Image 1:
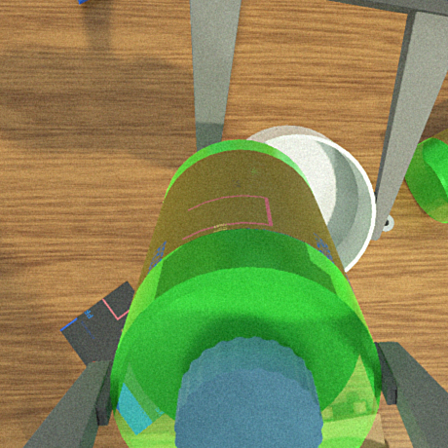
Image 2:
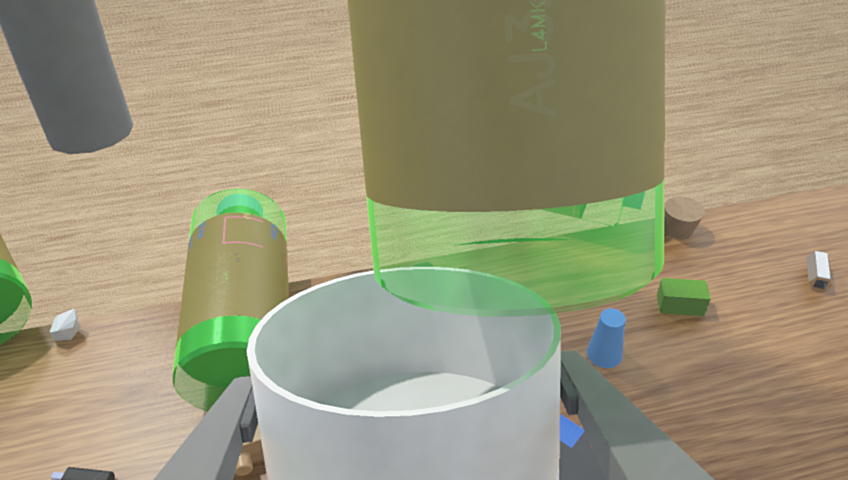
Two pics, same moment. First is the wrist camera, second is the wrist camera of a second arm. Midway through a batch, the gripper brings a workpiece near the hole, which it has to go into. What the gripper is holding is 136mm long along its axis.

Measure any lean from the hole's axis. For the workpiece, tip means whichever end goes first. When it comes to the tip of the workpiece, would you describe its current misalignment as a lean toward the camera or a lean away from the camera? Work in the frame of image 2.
Toward

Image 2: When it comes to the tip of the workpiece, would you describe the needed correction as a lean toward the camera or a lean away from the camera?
Away

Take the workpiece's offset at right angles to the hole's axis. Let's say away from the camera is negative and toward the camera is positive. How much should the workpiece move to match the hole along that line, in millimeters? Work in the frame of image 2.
+2.3 mm

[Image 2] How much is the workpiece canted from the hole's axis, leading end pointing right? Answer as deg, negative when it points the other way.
1

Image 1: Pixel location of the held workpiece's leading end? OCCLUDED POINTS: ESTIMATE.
(239, 212)

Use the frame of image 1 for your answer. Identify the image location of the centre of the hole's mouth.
(297, 214)

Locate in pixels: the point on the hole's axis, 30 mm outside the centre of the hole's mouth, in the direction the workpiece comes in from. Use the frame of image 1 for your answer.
(305, 231)

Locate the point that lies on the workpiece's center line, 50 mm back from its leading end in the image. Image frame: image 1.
(241, 262)

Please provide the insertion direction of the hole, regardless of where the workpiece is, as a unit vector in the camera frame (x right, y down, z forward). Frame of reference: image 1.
[-0.06, -0.20, 0.98]

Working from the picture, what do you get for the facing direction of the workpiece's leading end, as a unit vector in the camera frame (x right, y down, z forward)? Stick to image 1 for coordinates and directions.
[-0.06, -0.31, 0.95]

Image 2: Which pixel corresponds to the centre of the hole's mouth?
(404, 326)

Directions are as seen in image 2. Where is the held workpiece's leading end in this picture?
(515, 270)

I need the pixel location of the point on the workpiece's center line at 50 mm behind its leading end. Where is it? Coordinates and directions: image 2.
(503, 17)

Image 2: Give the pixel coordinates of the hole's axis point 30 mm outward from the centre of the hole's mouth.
(394, 188)

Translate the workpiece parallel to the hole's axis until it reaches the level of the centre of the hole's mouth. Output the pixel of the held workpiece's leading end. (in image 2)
(515, 316)

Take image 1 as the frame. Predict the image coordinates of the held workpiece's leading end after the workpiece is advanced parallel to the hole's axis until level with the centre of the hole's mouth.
(239, 206)
